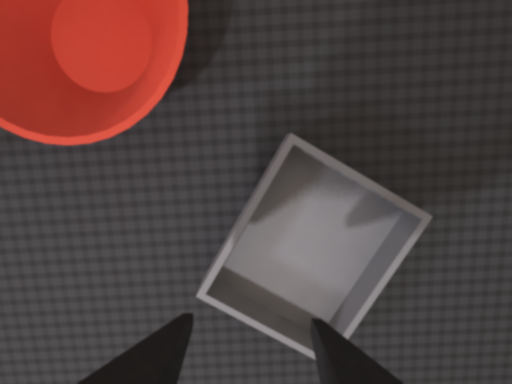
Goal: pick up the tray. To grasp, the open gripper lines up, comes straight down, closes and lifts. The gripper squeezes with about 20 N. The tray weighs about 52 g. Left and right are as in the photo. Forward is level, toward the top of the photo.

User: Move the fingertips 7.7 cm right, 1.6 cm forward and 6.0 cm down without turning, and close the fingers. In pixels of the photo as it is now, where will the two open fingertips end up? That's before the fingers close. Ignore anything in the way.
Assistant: [341, 237] and [423, 241]

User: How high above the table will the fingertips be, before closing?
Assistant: 0.5 cm

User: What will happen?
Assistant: It's held firmly, and lifts cleanly.
